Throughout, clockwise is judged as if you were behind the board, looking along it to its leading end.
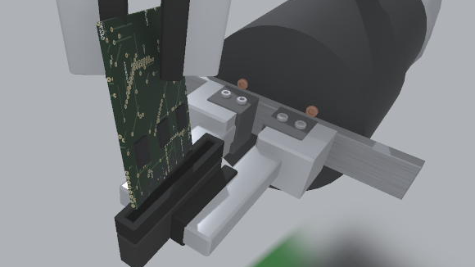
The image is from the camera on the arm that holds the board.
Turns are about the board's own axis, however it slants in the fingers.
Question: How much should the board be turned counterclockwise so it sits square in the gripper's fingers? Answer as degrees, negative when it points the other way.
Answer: +26
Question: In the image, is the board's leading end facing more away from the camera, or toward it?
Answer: Away
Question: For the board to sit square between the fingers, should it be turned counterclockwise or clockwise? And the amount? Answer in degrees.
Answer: Counterclockwise, 26°
